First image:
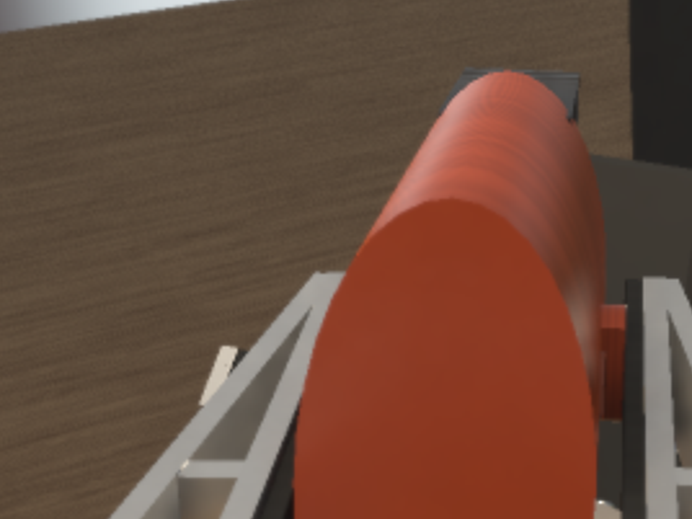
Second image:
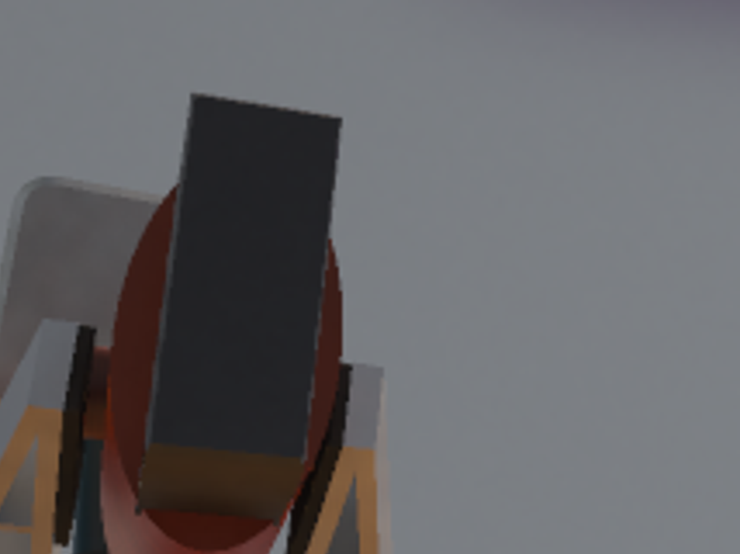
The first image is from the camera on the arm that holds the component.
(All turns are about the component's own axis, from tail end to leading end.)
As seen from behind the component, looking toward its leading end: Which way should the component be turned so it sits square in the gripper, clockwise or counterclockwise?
Counterclockwise
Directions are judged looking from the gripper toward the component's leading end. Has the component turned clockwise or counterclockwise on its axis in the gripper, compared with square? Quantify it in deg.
Clockwise, 1.5°
